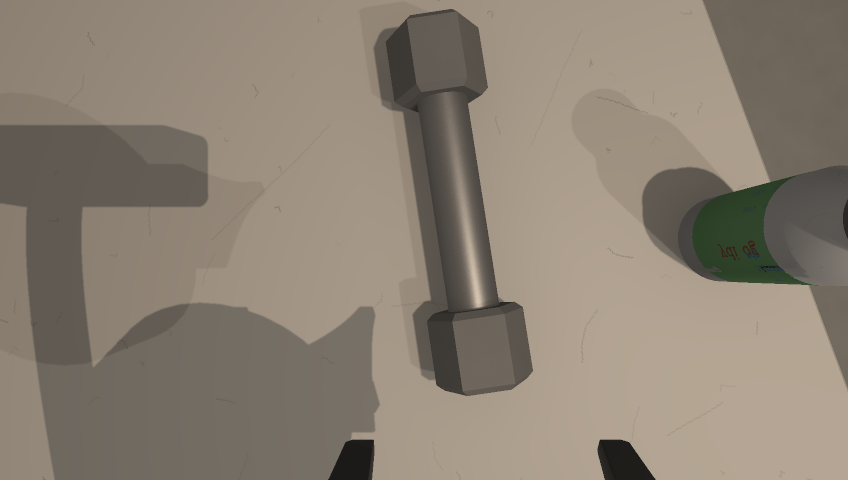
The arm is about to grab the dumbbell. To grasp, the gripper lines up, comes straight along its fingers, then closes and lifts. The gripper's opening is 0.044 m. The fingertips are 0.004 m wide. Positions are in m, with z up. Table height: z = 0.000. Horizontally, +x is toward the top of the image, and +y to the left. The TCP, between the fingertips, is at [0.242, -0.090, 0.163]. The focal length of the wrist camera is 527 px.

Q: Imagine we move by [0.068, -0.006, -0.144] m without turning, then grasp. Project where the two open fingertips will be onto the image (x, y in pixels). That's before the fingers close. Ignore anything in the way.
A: [421, 200] and [513, 199]

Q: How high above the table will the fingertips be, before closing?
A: 0.019 m

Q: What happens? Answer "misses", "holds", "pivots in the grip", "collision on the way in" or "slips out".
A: holds
